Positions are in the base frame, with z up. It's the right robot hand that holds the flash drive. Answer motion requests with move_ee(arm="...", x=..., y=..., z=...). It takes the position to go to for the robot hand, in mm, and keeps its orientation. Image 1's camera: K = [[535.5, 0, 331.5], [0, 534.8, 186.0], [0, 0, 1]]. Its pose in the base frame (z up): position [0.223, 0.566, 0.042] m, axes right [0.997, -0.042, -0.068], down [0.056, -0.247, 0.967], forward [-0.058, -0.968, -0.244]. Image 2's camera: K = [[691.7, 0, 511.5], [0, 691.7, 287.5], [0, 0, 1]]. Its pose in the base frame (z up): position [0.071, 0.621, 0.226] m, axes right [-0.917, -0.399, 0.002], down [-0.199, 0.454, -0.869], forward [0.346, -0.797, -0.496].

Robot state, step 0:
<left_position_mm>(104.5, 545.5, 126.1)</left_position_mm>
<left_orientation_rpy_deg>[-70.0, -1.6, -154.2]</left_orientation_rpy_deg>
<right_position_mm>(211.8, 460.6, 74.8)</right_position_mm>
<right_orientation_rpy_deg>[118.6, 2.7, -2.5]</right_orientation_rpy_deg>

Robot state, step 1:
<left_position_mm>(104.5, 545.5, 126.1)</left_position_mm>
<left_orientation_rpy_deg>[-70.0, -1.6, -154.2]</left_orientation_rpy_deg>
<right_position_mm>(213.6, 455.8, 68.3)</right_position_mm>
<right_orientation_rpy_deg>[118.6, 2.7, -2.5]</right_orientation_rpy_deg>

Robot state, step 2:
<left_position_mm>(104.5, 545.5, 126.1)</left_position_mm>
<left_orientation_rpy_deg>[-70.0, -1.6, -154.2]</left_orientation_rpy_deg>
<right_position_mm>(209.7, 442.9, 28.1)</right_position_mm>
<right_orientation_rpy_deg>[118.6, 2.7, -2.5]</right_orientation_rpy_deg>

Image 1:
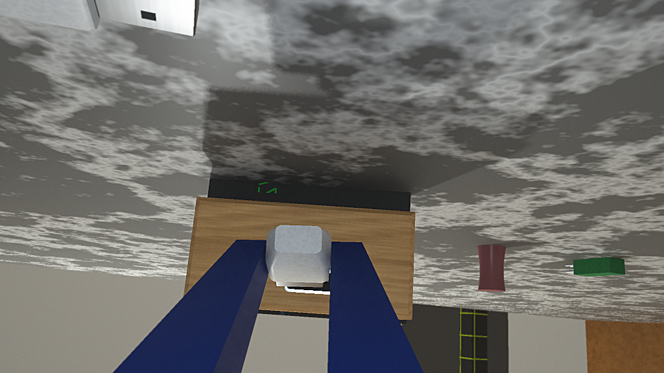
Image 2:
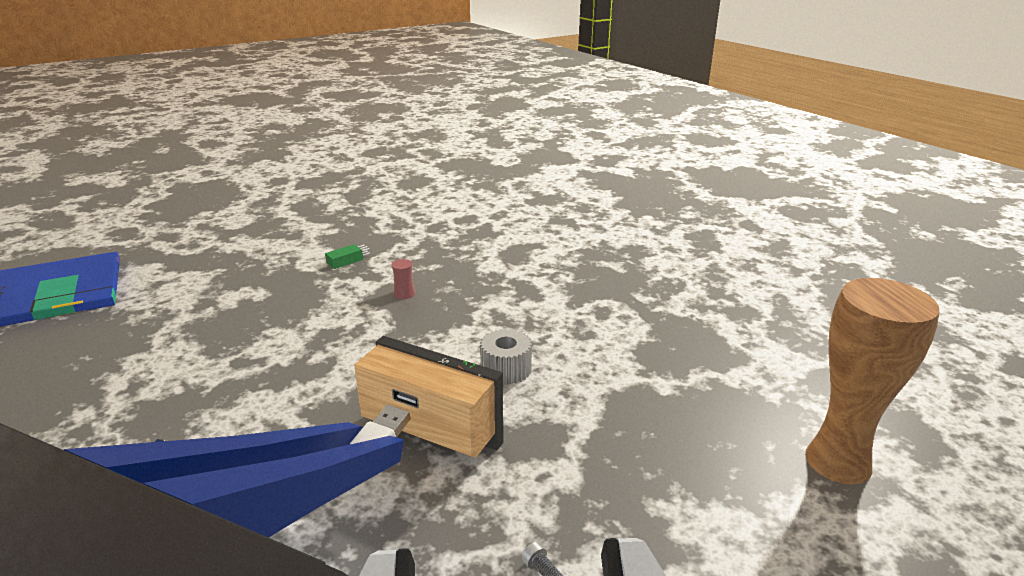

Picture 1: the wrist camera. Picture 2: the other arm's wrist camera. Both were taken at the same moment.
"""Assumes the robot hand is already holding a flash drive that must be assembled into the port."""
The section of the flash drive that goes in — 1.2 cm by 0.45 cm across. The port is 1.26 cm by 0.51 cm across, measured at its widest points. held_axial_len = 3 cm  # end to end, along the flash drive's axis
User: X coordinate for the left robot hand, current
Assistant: 104.5 mm

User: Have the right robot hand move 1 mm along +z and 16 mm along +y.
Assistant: move_ee(arm="right", x=209.7, y=458.9, z=29.1)

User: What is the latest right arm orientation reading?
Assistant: [118.6, 2.7, -2.5]
